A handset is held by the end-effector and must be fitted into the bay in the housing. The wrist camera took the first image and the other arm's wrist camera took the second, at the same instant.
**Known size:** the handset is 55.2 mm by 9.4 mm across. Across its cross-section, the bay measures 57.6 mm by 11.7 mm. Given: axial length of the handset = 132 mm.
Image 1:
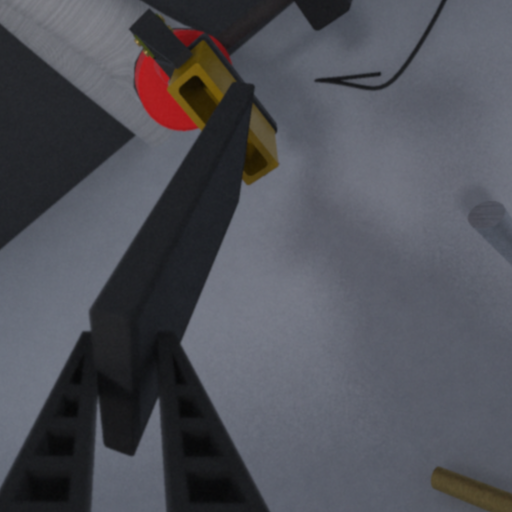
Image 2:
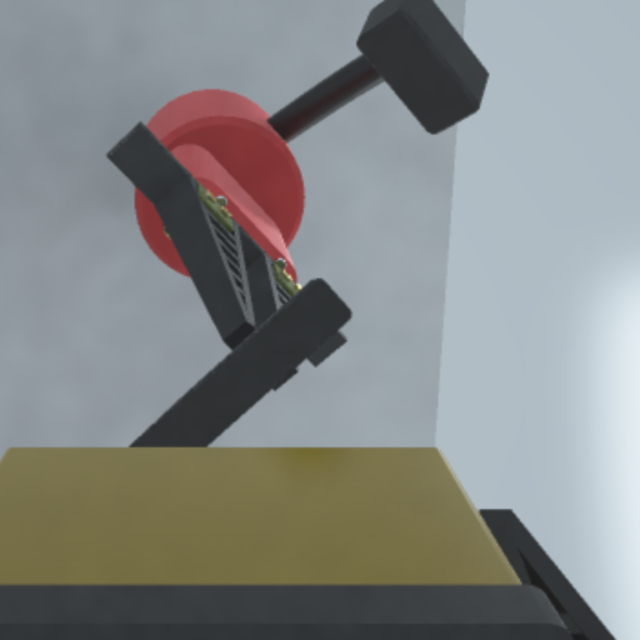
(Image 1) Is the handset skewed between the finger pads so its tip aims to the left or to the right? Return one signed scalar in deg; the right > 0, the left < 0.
+22
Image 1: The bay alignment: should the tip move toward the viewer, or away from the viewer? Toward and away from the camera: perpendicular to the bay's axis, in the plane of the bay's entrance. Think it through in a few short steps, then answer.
Image 1: tip at [235, 147], bay at [224, 128]
Image 2: tip at [220, 400], bay at [223, 505]
Let g be the gap along the axis, d the offset away from image 1's camera, and s the offset to the right in image 1
s ≈ 5.5 mm
In image 1 it looks 7.6 mm out along the axis: 0.37 g + 0.93 d - 0.03 s = 7.6
In image 2 it looks 18.6 mm out along the axis: 0.41 g - 0.59 d + 0.7 s = 18.6
Solving: g = 30.5 mm, d = -3.8 mm
Answer: away
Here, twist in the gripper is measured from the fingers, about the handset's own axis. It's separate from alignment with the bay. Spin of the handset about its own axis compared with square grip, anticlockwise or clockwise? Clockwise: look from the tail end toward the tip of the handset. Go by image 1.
anticlockwise
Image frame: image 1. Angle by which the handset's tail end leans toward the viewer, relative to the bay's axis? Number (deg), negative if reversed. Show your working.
Tip at [235, 147]
50 mm back along its center line: [204, 210]
If it were straight, that would be at [233, 206]
The difference has a component of 6.9 px away from the viewer
At about 2.49 px/mm, that's 6.9 / 2.49 = 2.8 mm
Its tail end leans asin(2.8 / 50) = 3° that way, so its tip points toward the viewer
Answer: -3
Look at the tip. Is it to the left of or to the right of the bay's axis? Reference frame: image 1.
right
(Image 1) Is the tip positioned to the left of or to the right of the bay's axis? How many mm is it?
5.5 mm right
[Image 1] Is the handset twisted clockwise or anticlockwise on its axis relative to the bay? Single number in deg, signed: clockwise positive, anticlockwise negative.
+43
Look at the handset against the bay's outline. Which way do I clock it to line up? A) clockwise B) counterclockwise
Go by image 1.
B
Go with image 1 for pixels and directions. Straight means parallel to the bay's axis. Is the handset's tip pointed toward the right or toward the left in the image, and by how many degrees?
Toward the right, 11°
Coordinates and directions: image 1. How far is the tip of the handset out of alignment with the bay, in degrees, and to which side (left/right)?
11 degrees, right
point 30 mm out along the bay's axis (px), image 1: [221, 154]
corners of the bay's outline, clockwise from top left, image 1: [176, 89], [196, 72], [269, 164], [249, 177]
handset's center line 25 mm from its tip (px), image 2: [231, 385]
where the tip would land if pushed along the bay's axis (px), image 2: [219, 464]
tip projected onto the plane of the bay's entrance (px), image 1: [236, 120]
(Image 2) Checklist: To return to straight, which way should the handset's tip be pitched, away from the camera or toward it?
The tip should be pitched 11° away from the camera.
